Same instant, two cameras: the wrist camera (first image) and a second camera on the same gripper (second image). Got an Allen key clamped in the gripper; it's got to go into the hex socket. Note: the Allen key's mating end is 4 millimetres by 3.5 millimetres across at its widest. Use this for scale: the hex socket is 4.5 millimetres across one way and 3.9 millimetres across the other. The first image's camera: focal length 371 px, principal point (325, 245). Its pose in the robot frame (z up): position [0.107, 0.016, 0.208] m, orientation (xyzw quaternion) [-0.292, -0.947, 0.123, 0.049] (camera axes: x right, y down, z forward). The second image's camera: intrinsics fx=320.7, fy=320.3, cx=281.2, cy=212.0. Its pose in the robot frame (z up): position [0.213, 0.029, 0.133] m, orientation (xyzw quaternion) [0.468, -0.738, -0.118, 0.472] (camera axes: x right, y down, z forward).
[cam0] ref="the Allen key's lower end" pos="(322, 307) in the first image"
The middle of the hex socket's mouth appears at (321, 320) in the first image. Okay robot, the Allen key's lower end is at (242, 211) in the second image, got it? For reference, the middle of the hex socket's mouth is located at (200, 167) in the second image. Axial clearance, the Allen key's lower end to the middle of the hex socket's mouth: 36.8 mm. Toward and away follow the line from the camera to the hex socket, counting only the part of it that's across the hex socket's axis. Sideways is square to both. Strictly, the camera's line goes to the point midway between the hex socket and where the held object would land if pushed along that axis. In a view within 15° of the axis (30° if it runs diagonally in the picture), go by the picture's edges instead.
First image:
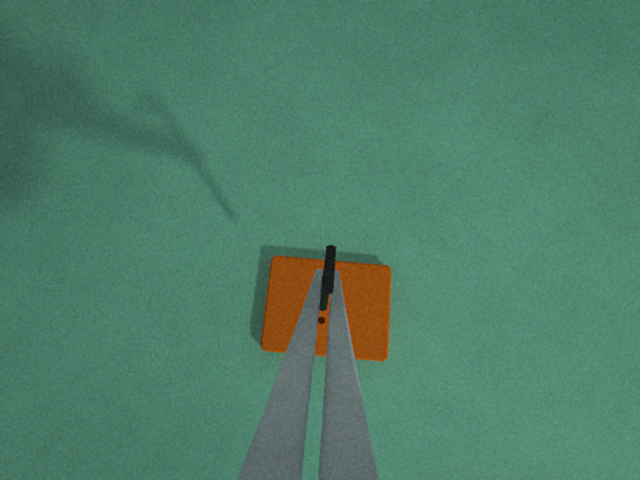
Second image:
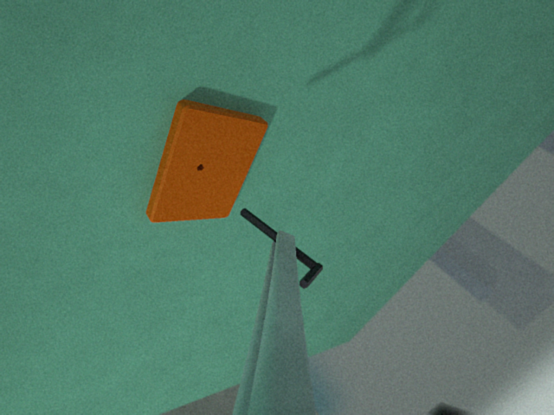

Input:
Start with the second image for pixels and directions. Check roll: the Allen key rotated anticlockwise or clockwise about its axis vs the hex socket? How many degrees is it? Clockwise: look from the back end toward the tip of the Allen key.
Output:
Unclear from this view: somewhere between 25° clockwise and 6° anticlockwise. I'd look again from closer, or from another side.

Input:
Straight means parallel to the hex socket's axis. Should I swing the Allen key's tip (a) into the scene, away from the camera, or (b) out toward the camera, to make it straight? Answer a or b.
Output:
a

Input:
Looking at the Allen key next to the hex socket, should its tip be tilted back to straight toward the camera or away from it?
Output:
Its tip should be tilted back away from the camera.

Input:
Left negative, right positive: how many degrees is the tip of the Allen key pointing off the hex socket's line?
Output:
-12°

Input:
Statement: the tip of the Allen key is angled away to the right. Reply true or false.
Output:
false

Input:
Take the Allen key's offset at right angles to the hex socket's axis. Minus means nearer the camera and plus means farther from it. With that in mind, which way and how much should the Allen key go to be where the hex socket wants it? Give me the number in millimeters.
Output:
-2.3 mm

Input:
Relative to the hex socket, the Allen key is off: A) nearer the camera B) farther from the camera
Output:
B

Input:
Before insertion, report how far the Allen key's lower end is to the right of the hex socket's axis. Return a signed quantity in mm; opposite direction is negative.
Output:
1.8

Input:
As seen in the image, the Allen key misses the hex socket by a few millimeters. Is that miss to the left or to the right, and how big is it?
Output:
To the right, 1.8 mm
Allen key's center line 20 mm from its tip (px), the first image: (326, 285)
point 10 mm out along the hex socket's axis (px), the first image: (321, 318)
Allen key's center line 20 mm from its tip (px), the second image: (275, 236)
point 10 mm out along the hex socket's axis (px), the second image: (209, 178)
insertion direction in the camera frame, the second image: [-0.59, -0.62, 0.53]
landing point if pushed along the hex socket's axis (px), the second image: (205, 167)
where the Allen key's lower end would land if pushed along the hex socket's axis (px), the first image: (321, 314)

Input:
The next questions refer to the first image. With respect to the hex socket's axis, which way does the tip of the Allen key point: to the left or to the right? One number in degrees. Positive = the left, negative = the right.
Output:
3

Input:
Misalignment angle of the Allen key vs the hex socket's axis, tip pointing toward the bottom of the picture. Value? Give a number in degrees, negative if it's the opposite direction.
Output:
20

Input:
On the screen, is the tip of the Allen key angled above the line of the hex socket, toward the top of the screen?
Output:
No
